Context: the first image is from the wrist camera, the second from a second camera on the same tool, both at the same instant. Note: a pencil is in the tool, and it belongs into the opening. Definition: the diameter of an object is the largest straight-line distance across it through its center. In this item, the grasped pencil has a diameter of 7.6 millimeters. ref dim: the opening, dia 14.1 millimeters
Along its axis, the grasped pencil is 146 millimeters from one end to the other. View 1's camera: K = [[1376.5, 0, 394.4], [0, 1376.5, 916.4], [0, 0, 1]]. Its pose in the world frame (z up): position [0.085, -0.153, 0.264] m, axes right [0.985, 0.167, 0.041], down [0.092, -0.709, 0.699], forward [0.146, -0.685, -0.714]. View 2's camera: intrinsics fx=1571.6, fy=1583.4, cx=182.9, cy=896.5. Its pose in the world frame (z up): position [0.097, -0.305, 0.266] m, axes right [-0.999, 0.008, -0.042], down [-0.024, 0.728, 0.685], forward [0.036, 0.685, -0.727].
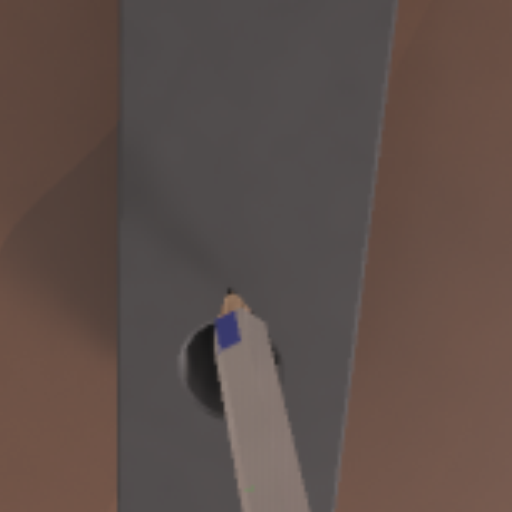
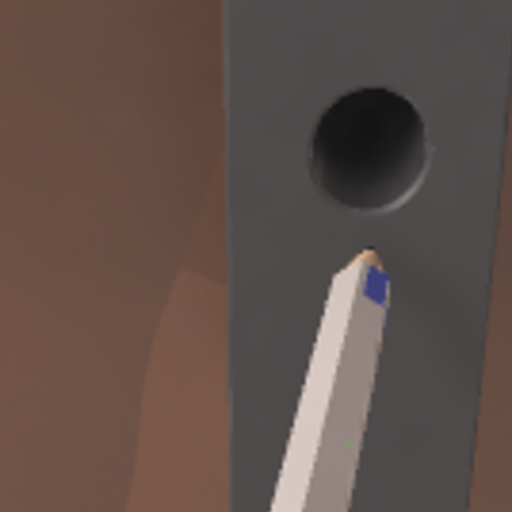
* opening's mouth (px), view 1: (231, 371)
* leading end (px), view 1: (230, 291)
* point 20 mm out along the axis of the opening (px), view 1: (224, 432)
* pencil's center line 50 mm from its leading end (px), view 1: (266, 468)
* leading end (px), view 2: (371, 248)
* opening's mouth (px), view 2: (369, 152)
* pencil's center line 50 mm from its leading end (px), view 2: (330, 424)
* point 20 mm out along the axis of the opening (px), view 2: (377, 213)
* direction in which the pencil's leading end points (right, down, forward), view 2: [0.17, -0.66, 0.73]
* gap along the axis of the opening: 0.0 cm
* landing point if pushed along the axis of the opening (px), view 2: (371, 247)
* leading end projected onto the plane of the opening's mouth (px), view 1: (230, 290)

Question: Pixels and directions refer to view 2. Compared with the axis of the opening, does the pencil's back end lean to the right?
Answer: no

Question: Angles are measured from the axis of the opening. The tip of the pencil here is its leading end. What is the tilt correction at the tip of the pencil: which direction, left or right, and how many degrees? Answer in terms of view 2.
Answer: Left, 7°

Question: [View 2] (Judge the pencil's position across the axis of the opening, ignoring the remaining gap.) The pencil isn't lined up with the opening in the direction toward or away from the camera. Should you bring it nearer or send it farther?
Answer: Nearer

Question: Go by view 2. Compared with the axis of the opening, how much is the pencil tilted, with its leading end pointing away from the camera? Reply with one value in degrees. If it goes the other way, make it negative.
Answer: 3

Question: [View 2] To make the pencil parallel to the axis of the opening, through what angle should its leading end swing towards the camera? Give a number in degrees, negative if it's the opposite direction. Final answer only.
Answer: 3
